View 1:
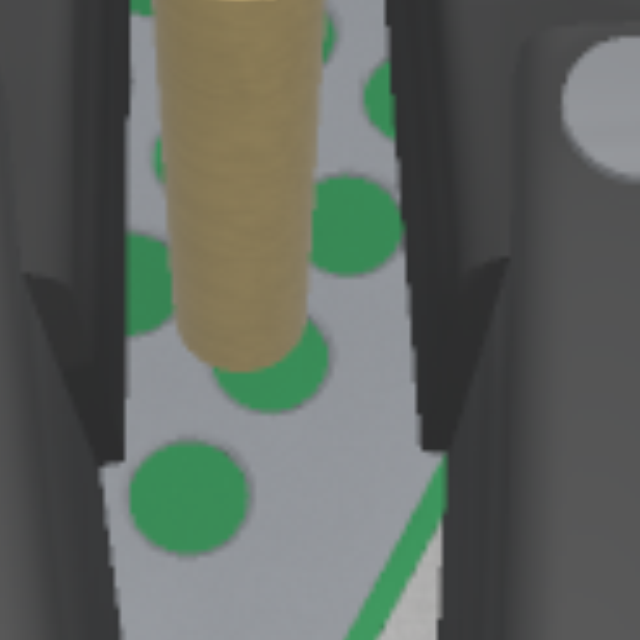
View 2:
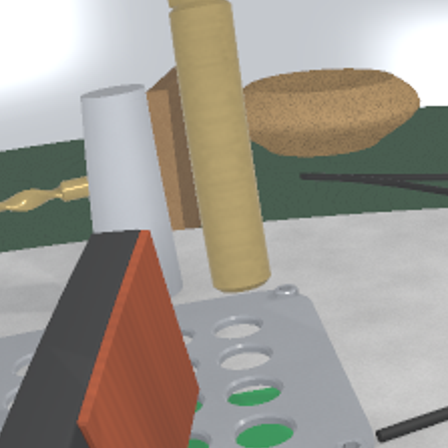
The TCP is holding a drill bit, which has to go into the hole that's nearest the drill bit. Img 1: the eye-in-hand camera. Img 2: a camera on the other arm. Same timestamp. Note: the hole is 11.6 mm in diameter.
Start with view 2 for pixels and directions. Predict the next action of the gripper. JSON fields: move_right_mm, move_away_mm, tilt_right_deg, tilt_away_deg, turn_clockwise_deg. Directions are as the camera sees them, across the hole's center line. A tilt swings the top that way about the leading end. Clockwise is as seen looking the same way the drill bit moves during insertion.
{"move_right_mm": -0.8, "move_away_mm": 5.5, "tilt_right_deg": 3, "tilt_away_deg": -7, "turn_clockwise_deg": 0}
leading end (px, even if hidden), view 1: (240, 318)
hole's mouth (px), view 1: (270, 353)
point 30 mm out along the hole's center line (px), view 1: (266, 242)
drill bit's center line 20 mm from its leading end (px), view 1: (239, 198)
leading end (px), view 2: (242, 285)
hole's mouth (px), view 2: (253, 390)
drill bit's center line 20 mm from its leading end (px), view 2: (225, 181)
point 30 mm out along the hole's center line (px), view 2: (234, 253)
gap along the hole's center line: 25.4 mm
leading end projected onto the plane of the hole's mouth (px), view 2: (258, 402)
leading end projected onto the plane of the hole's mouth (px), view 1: (247, 403)
